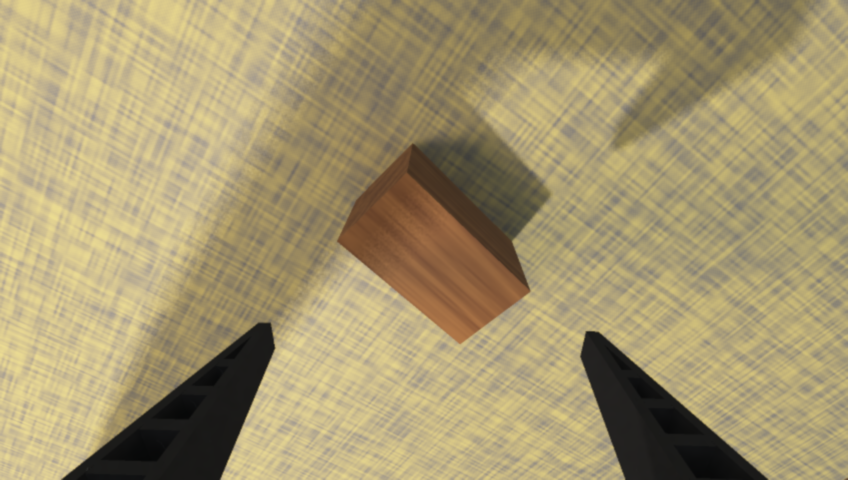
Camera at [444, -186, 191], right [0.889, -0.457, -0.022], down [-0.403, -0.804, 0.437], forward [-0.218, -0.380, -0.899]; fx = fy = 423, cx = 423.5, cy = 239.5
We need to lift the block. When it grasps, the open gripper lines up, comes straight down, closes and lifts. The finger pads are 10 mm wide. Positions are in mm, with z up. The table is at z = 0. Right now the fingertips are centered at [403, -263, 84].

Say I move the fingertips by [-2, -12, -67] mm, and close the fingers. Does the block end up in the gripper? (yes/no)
yes
